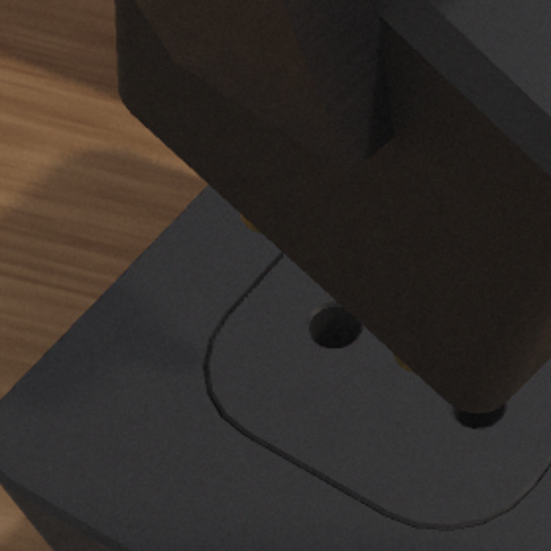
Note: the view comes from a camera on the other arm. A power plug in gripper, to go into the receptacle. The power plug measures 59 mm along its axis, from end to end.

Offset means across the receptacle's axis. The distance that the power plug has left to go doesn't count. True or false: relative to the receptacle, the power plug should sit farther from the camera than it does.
True
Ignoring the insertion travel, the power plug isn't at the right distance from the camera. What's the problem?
It's too close to the camera.
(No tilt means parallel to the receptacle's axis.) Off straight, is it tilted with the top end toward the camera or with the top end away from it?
Top toward
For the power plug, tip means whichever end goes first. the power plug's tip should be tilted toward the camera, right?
yes
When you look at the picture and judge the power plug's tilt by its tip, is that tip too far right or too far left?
The tip is too far left.
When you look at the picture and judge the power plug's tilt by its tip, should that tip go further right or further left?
The tip should go further right.
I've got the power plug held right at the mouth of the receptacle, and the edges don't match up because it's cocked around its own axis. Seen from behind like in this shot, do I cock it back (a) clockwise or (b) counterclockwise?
b
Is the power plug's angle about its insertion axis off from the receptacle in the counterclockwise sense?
No.
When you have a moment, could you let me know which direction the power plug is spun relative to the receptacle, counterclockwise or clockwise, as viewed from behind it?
Clockwise
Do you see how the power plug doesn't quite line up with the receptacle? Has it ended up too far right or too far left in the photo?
It's ended up too far left.
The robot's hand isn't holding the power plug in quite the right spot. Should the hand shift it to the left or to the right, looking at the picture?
It should shift it to the right.
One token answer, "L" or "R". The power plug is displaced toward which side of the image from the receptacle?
L
